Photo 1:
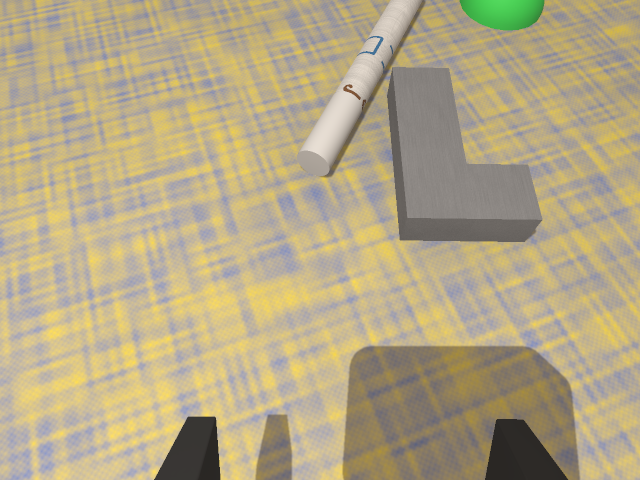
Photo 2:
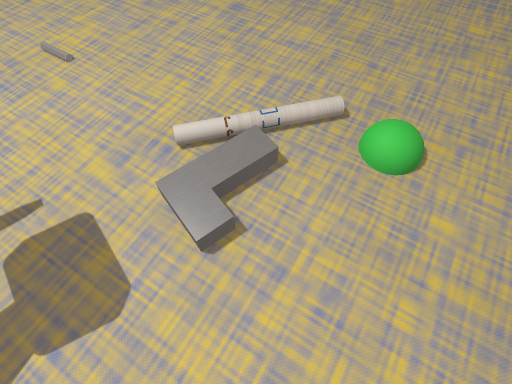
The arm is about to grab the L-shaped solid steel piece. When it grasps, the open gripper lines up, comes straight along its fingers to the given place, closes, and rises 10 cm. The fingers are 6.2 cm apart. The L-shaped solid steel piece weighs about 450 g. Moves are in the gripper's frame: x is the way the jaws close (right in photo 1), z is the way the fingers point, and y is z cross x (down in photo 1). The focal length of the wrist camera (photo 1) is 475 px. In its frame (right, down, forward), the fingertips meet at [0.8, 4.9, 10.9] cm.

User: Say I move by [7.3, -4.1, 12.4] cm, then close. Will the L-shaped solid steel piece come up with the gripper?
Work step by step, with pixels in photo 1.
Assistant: Open fingertips: [432, 164] and [571, 167]
Their height above the table: 1.2 cm
Way in: a finger hits the L-shaped solid steel piece at [440, 199].
Answer: No.

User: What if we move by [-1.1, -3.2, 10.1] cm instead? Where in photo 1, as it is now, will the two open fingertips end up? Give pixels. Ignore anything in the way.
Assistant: [233, 197] and [387, 199]

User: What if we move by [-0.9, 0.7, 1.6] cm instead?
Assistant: [195, 426] and [430, 428]

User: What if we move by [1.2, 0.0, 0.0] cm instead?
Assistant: [271, 452] and [541, 455]
